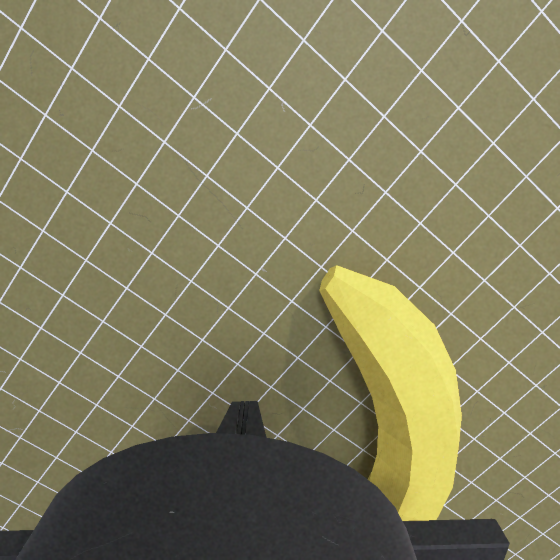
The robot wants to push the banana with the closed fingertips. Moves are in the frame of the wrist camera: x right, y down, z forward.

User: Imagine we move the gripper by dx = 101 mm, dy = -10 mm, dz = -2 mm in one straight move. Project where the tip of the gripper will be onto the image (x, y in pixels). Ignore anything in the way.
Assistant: (538, 377)

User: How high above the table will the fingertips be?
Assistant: 14 mm

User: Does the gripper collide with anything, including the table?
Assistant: Yes.
